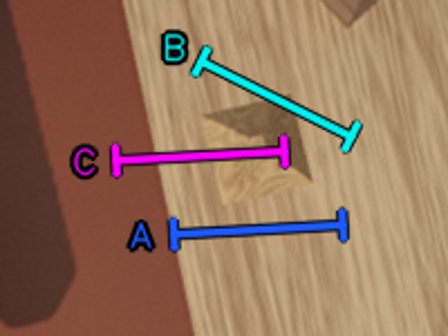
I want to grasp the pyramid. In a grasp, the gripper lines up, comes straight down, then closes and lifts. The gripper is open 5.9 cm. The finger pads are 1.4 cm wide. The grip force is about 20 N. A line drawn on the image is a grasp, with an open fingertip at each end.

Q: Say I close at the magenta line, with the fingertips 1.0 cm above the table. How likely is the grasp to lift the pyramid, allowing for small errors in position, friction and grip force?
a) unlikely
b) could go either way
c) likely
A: a
